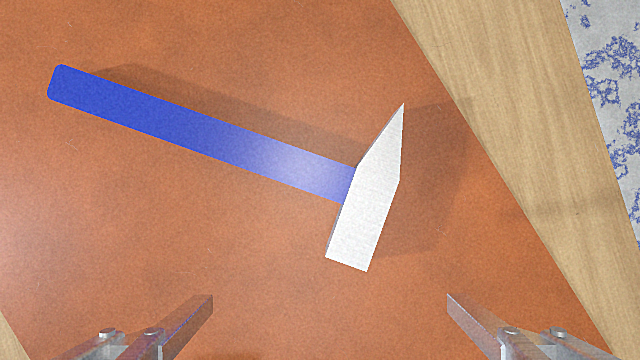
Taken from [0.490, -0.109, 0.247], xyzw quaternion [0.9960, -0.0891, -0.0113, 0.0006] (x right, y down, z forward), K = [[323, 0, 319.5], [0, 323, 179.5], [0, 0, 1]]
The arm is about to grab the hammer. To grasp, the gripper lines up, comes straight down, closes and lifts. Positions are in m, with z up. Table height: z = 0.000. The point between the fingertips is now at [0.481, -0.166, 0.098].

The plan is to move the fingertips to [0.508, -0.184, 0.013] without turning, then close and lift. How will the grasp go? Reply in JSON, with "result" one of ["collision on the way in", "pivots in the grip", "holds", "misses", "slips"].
{"result": "misses"}

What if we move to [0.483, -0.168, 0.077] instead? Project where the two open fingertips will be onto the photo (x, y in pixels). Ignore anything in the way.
[230, 291] and [436, 290]
